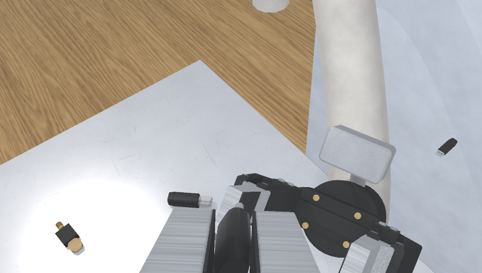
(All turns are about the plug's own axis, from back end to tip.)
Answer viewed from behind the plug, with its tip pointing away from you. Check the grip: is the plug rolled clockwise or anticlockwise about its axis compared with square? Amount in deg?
clockwise, 30°

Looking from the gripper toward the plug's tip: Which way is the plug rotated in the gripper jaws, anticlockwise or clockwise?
clockwise

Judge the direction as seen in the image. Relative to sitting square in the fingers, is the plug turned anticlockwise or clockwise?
clockwise

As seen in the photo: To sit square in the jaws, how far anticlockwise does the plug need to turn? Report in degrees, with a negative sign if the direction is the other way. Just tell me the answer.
30

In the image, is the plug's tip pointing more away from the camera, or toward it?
away
